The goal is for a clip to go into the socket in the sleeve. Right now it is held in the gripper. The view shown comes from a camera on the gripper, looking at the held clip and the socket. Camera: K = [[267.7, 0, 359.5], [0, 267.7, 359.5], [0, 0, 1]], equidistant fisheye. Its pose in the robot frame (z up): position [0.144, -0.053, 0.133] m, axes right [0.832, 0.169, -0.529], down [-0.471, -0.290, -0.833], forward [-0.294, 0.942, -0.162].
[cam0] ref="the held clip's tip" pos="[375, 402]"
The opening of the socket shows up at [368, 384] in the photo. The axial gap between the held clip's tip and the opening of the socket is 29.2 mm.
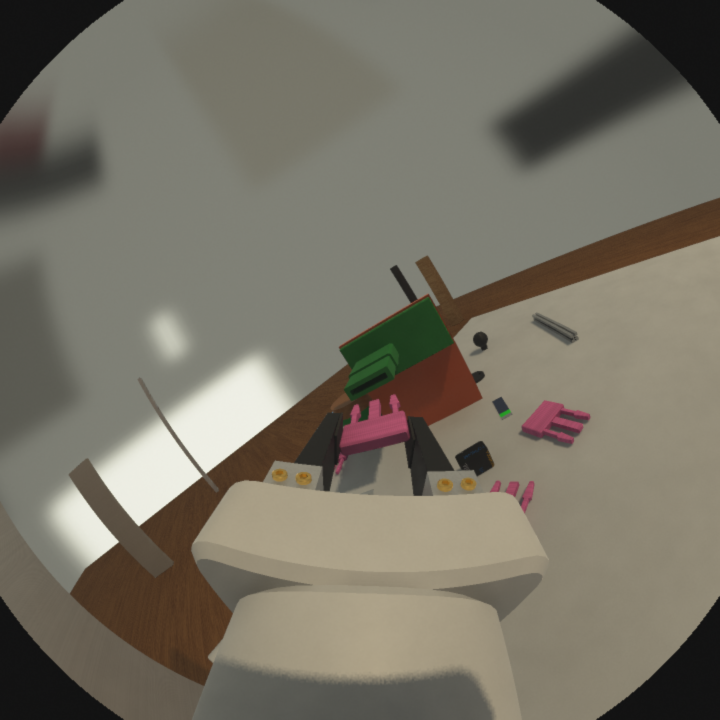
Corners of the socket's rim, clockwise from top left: [349, 391], [385, 372], [388, 377], [352, 396]
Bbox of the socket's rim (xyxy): [349, 372, 388, 396]
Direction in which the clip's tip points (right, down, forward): [0.06, -0.26, 0.96]
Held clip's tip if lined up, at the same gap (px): [362, 400]
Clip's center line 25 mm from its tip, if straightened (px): [370, 421]
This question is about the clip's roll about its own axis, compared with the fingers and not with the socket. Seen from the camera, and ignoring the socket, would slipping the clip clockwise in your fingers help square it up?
Yes
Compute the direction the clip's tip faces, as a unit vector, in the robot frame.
[-0.11, 0.99, 0.03]
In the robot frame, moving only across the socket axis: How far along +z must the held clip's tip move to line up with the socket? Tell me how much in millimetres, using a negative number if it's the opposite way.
+5.1
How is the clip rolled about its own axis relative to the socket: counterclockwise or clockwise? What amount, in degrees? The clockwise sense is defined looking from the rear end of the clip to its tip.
14 degrees clockwise
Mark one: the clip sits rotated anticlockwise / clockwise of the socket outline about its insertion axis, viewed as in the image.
clockwise
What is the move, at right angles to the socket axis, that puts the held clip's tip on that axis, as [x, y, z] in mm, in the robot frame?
[-6.6, -0.1, 5.1]
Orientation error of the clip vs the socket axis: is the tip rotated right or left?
Left
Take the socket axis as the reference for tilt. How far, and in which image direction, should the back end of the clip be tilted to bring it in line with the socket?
5° to the left
